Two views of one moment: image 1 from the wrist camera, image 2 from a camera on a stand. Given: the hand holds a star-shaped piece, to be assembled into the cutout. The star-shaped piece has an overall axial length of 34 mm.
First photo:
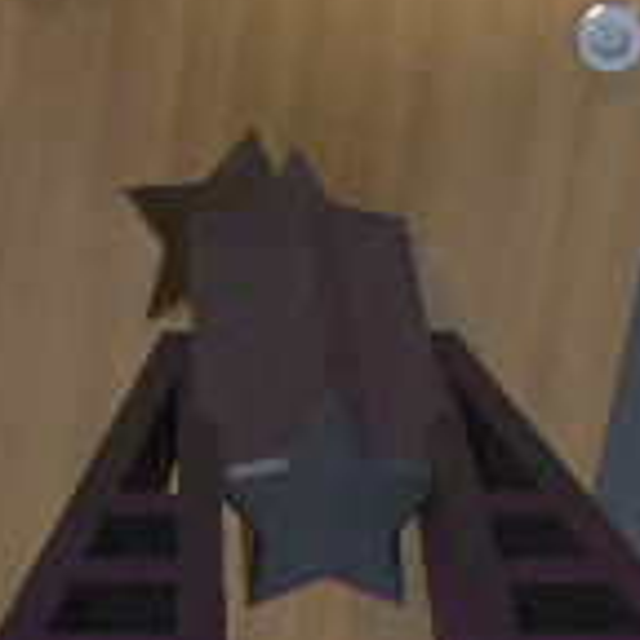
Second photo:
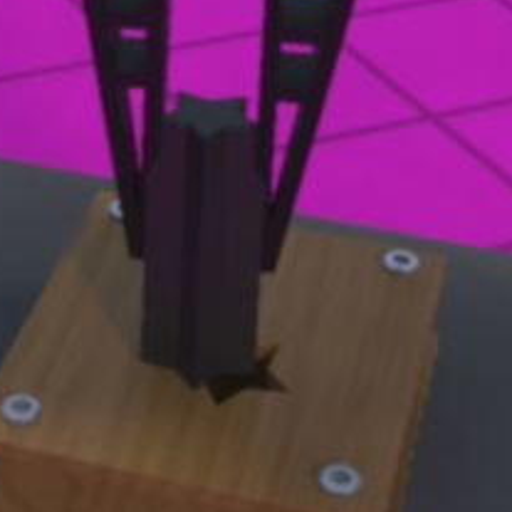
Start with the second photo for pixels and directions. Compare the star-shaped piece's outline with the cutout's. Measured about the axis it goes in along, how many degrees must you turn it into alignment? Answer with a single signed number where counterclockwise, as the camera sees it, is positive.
-9 degrees

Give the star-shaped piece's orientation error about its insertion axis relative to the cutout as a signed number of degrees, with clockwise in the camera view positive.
-9°

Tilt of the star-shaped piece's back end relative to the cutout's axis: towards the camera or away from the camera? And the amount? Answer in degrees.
2 degrees away

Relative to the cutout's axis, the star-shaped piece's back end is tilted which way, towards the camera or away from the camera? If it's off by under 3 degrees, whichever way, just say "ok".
ok

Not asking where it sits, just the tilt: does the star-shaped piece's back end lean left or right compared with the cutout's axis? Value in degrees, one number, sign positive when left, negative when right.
1

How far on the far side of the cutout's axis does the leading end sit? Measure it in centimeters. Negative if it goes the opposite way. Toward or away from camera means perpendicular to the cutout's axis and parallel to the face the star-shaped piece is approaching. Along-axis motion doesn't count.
0.0
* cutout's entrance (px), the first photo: (232, 240)
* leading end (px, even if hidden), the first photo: (294, 246)
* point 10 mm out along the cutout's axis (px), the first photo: (236, 303)
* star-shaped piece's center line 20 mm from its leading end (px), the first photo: (312, 389)
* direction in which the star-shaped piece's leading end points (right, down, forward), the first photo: [-0.01, -0.27, 0.96]
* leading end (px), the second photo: (198, 360)
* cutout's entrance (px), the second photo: (231, 367)
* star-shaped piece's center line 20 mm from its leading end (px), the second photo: (204, 218)
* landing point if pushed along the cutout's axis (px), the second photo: (198, 362)
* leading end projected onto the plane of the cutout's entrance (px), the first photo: (294, 244)
